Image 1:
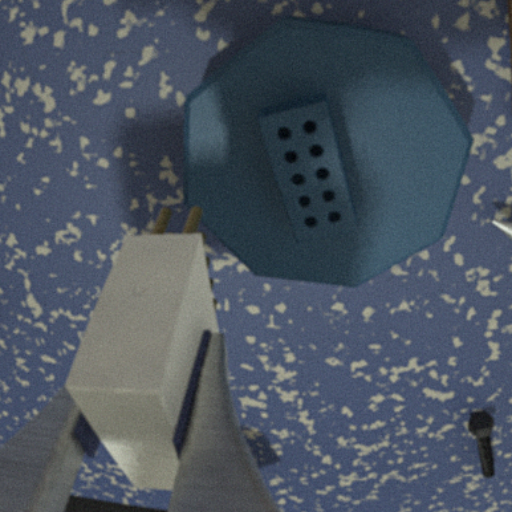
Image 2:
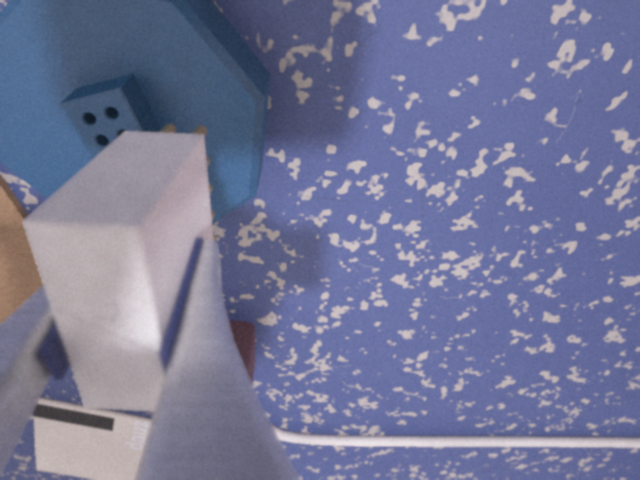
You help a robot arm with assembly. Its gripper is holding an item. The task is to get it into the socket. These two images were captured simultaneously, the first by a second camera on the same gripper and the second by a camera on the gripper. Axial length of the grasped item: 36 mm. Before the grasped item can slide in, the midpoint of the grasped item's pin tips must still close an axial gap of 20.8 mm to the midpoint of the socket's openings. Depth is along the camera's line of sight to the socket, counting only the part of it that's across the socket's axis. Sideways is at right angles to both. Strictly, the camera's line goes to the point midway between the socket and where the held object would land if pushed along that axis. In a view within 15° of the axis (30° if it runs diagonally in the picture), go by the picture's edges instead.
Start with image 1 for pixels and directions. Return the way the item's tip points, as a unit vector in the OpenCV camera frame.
[-0.01, -0.75, 0.66]

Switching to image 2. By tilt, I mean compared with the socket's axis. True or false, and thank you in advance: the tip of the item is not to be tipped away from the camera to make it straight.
True

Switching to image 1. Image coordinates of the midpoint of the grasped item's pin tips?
(190, 260)

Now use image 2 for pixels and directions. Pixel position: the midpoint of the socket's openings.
(124, 159)

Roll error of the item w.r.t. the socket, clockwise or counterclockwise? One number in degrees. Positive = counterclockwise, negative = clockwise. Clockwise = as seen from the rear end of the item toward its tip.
-16

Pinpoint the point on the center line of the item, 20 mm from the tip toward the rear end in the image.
(155, 249)

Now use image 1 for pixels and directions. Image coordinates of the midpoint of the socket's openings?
(309, 177)

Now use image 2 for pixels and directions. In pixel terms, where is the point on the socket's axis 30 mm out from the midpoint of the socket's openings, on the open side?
(65, 246)

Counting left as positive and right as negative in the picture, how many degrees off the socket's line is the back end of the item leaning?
5°

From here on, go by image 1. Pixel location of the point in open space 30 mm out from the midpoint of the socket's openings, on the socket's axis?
(305, 256)

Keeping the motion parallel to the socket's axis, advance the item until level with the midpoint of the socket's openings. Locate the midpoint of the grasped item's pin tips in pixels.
(213, 206)

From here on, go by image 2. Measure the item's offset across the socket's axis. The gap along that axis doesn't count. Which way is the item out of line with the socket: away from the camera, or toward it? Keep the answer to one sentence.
It is out of line toward the camera.

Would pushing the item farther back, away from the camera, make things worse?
No

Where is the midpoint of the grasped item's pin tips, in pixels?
(192, 187)

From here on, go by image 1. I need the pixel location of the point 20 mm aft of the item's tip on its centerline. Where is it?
(166, 349)

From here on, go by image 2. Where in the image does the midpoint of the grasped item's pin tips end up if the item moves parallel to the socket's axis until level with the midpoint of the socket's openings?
(214, 133)

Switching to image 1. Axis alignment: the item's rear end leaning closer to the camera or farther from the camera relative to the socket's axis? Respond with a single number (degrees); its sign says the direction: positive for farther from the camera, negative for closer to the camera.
6

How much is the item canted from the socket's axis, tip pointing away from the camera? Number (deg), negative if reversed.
-6
